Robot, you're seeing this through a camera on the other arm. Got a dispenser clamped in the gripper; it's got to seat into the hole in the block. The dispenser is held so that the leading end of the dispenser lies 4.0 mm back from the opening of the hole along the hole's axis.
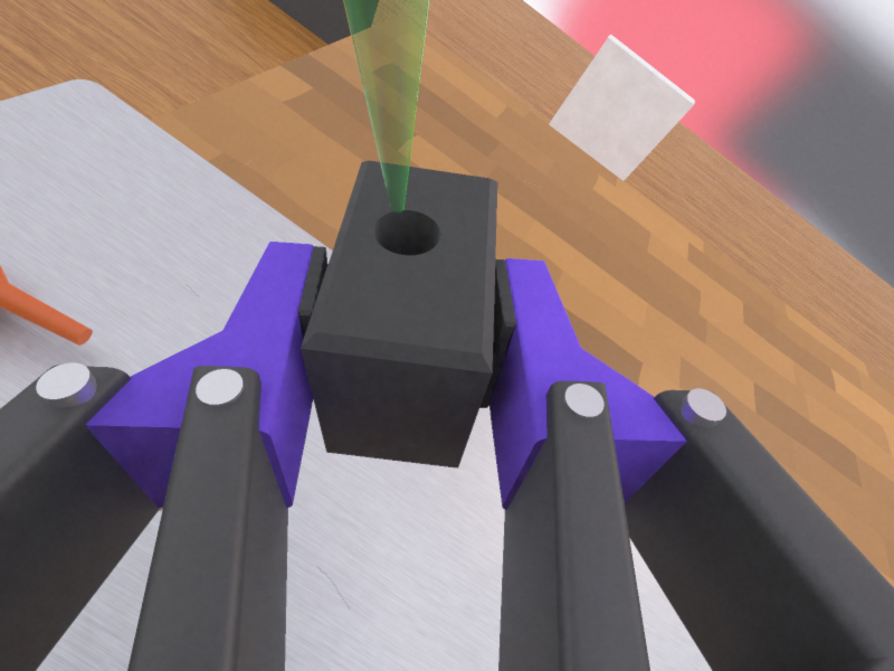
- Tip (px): [397, 208]
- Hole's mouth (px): [407, 231]
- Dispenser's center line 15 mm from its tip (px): [392, 111]
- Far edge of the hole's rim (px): [408, 210]
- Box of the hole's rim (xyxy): [373, 210, 440, 255]
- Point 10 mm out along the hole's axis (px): [410, 174]
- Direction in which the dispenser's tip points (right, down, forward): [-0.05, 0.51, 0.86]
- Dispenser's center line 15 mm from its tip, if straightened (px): [400, 106]
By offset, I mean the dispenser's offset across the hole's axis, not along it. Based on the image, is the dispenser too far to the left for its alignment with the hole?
Yes
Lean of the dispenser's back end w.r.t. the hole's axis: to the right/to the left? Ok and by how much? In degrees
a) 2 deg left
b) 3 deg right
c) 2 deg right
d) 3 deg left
d
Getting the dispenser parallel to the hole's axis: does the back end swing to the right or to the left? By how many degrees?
Right, 3 deg
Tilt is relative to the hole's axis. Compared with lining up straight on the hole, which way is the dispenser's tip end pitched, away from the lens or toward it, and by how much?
Away from the lens, 5°
